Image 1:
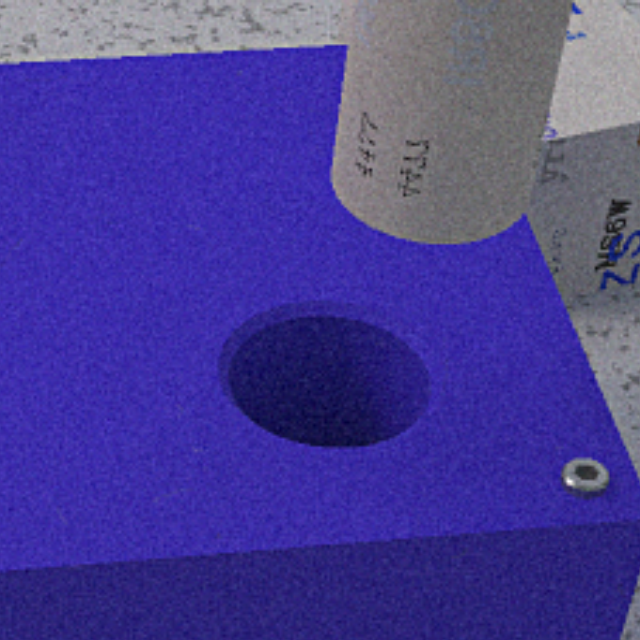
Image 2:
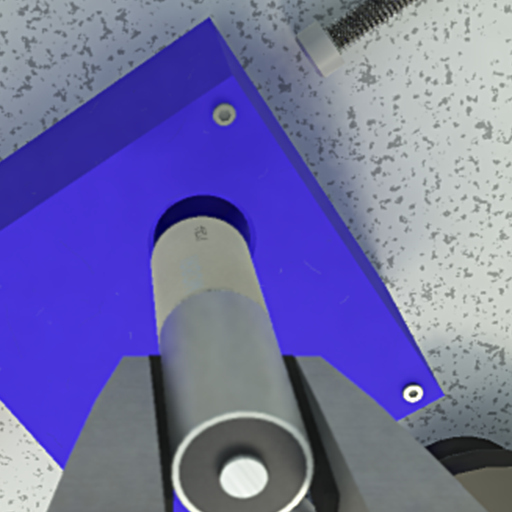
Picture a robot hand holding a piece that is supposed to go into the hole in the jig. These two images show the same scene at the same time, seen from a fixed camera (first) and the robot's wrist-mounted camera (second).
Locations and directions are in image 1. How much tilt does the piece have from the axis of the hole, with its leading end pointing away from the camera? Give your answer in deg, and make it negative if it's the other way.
1
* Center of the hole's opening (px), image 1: (330, 371)
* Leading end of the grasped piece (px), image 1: (429, 185)
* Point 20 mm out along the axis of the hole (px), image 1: (350, 207)
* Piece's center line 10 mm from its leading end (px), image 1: (446, 92)
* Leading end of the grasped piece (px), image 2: (200, 261)
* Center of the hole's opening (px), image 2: (202, 242)
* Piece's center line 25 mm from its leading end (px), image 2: (212, 324)
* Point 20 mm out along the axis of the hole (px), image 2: (210, 285)
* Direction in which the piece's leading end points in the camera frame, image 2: [0.00, -0.43, 0.90]
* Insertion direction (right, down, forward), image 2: [0.01, -0.45, 0.89]
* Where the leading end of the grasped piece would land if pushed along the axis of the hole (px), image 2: (191, 213)
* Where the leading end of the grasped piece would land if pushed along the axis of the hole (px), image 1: (399, 378)
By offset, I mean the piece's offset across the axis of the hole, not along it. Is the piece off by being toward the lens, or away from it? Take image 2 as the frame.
Toward the lens, 6.9 mm.
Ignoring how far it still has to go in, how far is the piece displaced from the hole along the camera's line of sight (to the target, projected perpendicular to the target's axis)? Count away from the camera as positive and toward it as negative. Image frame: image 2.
-6.9 mm
